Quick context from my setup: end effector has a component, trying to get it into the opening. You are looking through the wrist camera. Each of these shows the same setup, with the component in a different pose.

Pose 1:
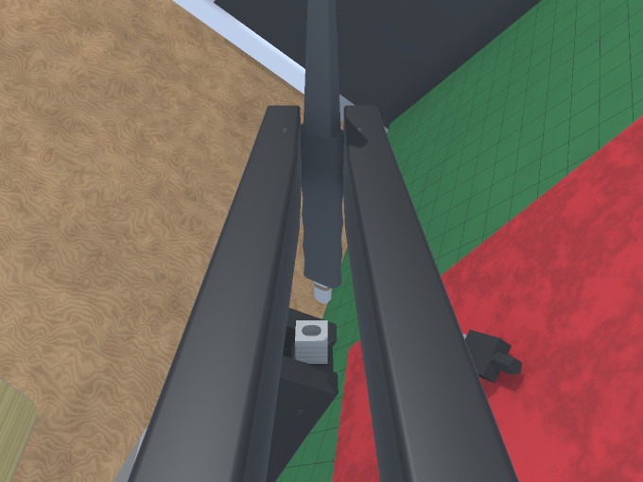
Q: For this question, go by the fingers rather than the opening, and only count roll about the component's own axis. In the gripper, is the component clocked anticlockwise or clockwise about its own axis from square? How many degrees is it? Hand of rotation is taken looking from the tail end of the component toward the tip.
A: 29° clockwise
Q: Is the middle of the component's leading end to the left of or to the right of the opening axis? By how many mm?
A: 3 mm right
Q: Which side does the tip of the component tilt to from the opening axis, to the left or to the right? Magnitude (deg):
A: 0°
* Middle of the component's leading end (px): [322, 299]
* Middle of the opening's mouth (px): [311, 330]
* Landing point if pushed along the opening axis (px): [322, 330]

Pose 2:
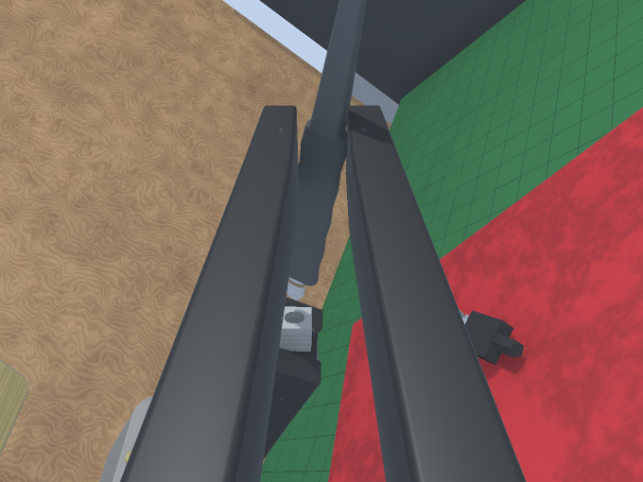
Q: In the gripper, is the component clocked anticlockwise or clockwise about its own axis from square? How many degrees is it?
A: 25° clockwise
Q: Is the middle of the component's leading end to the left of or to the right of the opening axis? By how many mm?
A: 0 mm
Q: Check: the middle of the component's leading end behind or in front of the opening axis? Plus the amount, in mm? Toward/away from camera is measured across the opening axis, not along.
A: 3 mm behind
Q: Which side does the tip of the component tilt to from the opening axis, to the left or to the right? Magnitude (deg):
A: 9° left
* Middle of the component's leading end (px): [294, 295]
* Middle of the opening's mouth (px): [294, 317]
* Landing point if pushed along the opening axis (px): [295, 308]

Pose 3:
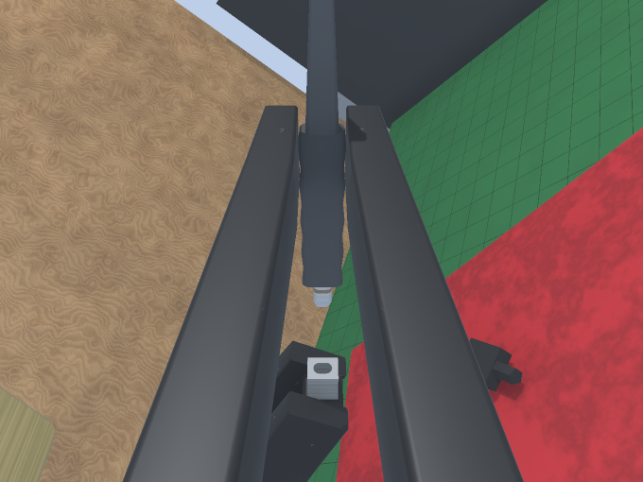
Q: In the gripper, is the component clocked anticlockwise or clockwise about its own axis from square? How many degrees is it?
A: 0°
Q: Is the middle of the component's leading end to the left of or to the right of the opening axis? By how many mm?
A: 0 mm
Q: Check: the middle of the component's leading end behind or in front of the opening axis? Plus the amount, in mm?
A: 0 mm
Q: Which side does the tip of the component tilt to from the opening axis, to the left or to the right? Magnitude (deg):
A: 0°
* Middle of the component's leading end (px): [322, 304]
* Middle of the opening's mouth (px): [322, 368]
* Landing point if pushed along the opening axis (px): [322, 368]

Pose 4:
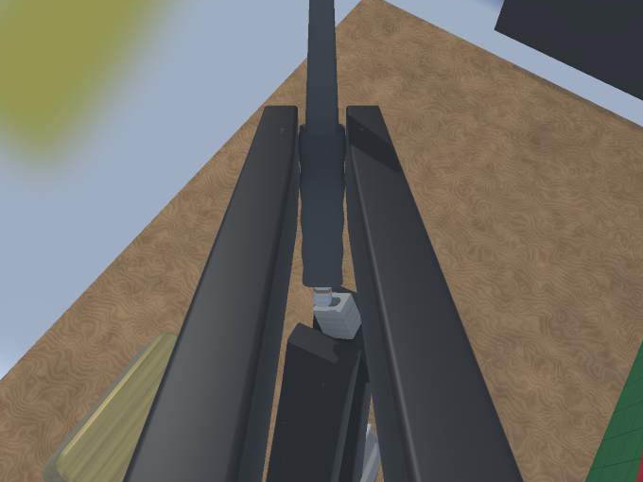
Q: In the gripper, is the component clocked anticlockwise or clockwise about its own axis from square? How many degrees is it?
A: 1° clockwise
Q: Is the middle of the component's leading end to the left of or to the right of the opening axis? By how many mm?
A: 2 mm left
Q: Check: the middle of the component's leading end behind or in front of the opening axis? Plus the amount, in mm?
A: 3 mm in front
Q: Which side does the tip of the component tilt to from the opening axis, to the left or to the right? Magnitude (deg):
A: 16° left
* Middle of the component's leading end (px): [322, 304]
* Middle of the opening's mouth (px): [331, 301]
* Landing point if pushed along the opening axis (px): [325, 311]

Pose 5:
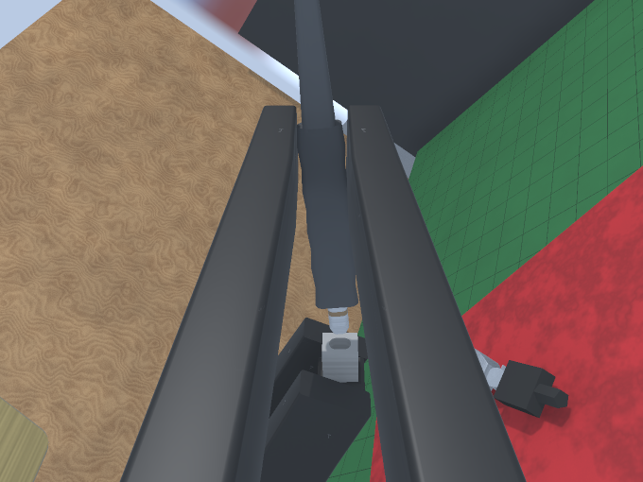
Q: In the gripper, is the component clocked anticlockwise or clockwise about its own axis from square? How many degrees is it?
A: 1° clockwise
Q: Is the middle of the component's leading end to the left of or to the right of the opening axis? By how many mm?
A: 0 mm
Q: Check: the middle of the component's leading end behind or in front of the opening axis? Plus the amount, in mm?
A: 1 mm behind
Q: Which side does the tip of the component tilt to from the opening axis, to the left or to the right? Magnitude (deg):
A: 3° right
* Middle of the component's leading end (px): [339, 331]
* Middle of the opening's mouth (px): [340, 343]
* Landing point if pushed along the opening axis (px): [340, 339]

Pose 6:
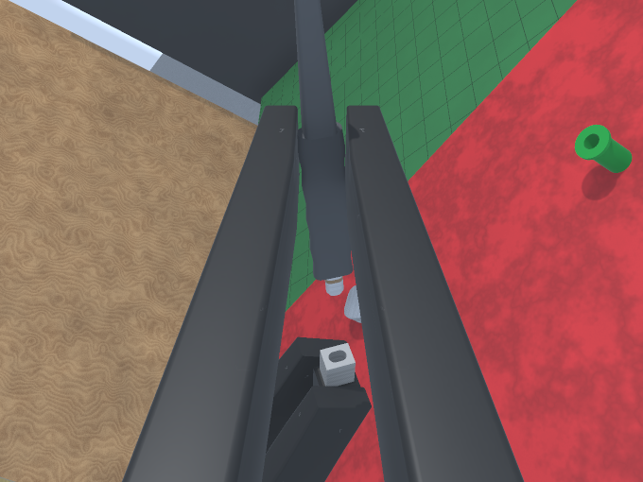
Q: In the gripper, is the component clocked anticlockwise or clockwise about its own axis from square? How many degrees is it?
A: 11° anticlockwise
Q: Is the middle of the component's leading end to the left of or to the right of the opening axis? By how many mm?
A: 1 mm left
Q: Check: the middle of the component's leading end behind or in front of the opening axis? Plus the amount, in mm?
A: 0 mm
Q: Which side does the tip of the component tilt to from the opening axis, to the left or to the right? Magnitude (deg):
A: 5° right
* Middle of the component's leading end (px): [335, 292]
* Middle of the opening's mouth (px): [337, 356]
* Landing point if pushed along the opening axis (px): [332, 355]

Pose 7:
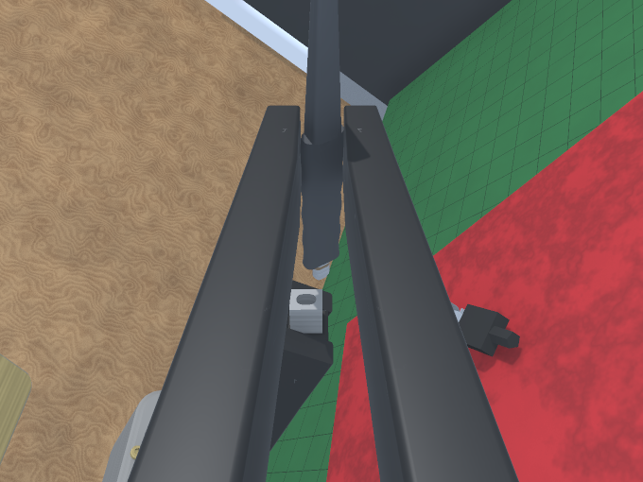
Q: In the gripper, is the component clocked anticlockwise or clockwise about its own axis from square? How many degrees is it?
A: 30° anticlockwise
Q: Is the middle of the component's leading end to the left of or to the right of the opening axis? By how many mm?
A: 4 mm right
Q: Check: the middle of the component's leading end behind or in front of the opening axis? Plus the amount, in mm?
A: 6 mm behind
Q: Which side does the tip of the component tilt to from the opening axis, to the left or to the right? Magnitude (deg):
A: 0°
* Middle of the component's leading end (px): [320, 275]
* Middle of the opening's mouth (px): [306, 299]
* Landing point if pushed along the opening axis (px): [320, 282]

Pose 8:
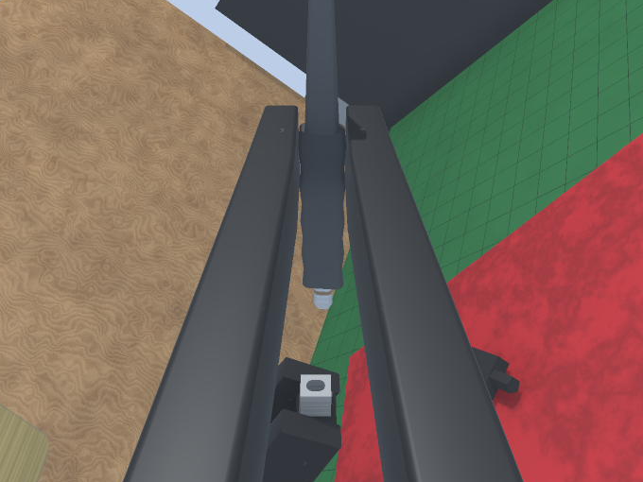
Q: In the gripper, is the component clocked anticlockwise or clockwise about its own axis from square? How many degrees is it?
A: 5° clockwise
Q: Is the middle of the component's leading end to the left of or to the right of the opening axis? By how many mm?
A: 2 mm right
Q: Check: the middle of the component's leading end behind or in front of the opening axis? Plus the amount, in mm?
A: 2 mm behind
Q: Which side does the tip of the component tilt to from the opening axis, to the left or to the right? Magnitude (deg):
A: 0°
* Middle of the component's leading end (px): [323, 306]
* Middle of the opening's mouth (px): [315, 385]
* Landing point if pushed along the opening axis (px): [323, 378]
